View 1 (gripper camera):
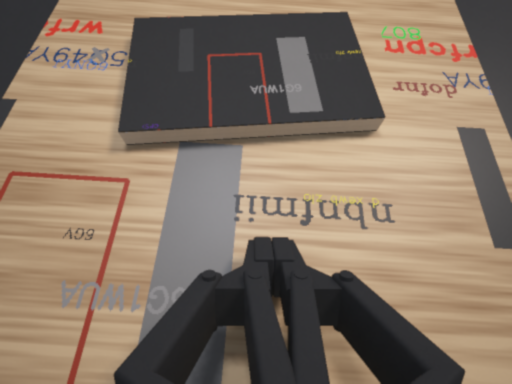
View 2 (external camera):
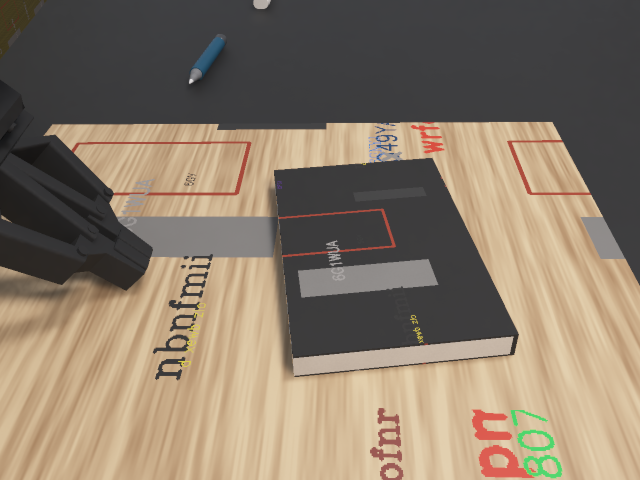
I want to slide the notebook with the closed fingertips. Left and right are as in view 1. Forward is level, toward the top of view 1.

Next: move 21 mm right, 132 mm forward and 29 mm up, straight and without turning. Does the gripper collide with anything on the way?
No.
